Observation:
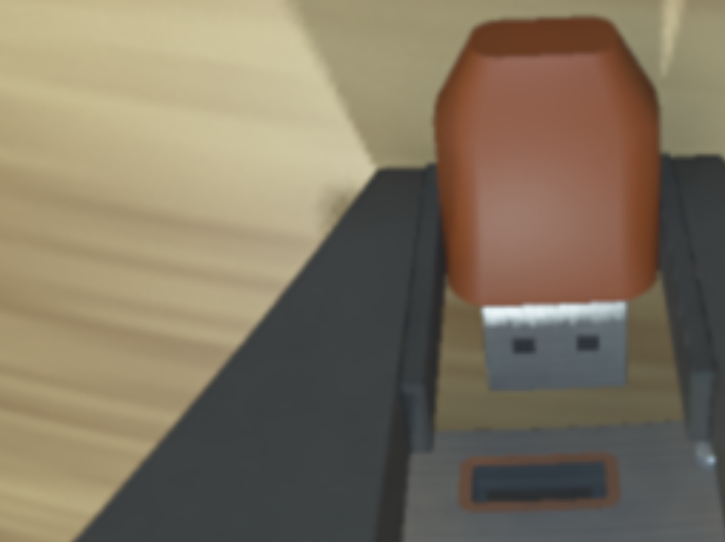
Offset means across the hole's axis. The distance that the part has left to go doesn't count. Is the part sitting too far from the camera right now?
Yes
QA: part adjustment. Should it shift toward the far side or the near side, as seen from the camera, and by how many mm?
Near side, 3.4 mm
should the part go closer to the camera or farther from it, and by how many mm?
closer to the camera, 3.4 mm
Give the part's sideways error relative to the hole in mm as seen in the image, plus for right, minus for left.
+2.1 mm
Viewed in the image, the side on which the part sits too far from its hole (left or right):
Right
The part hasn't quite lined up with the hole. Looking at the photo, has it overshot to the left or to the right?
It has overshot to the right.
